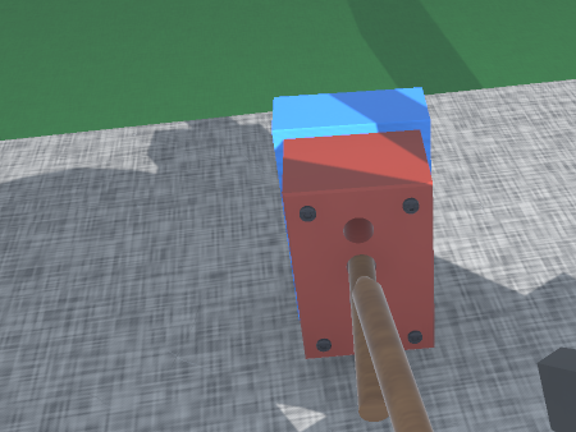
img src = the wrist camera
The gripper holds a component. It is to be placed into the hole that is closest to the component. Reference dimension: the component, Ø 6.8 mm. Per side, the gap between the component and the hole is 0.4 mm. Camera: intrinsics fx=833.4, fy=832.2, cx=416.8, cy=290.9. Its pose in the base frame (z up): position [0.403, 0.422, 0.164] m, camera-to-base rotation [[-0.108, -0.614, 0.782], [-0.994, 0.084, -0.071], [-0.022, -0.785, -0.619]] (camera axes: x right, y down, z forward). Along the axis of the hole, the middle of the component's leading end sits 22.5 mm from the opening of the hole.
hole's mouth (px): (358, 230)
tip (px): (363, 281)
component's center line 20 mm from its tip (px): (382, 339)
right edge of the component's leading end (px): (370, 280)
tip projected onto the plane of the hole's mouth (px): (358, 226)
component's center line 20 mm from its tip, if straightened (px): (369, 341)
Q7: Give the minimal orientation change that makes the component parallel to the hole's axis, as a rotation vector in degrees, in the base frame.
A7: [0, 0, -8]
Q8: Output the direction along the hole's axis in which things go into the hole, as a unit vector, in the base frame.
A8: [1.00, 0.00, 0.00]
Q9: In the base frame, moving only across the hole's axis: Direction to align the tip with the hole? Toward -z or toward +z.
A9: -z
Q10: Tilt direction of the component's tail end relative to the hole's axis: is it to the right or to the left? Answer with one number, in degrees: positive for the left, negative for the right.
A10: -8
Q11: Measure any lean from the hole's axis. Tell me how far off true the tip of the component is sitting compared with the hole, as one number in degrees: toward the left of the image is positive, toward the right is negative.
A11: 8°
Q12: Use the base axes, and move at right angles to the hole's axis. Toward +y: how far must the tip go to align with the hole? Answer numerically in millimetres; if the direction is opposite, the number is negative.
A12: 0
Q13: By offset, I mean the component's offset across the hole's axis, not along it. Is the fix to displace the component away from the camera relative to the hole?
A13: Yes
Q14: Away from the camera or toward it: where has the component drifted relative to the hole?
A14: Toward it
